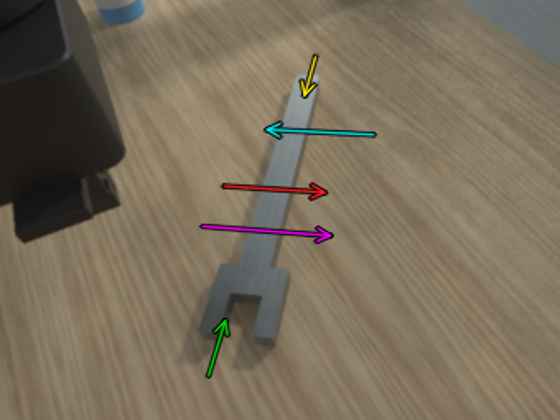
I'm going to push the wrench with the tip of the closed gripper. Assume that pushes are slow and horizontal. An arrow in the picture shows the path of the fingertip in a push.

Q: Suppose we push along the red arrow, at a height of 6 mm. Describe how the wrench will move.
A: It slides, and turns clockwise by about 20° (seen from above).
